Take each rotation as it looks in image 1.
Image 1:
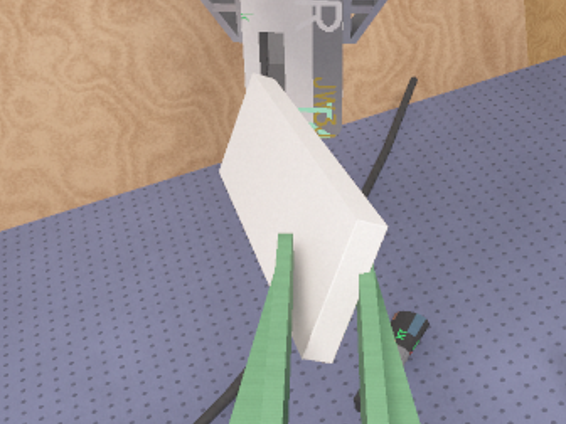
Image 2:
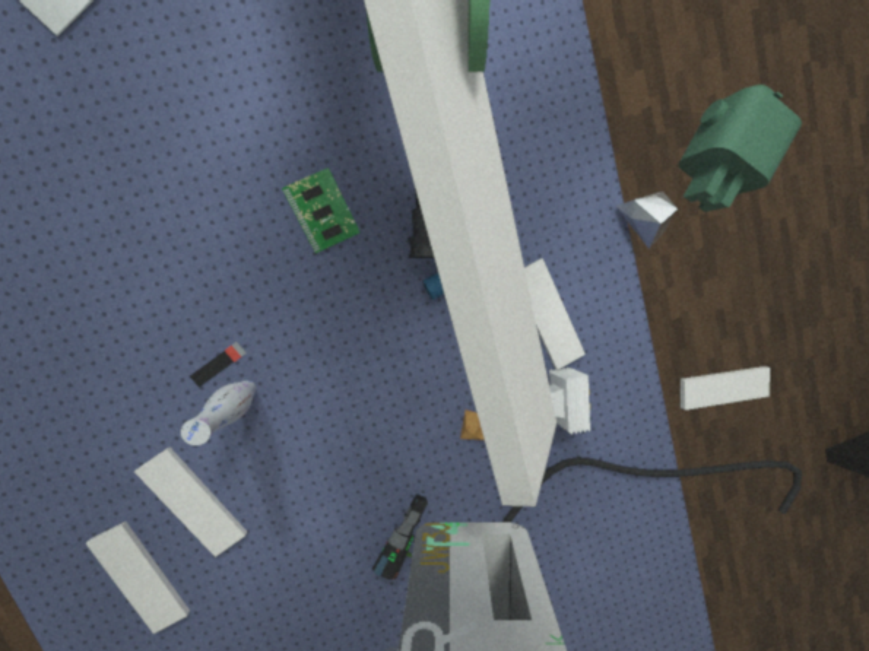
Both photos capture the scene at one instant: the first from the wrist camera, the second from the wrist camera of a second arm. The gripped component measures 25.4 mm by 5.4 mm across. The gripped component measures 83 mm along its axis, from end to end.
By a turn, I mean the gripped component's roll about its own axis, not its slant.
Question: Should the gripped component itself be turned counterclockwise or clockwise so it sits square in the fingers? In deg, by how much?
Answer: counterclockwise, 21 degrees
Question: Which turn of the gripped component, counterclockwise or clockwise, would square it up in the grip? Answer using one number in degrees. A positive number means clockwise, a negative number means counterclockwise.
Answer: -21
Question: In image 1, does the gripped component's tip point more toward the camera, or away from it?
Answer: away
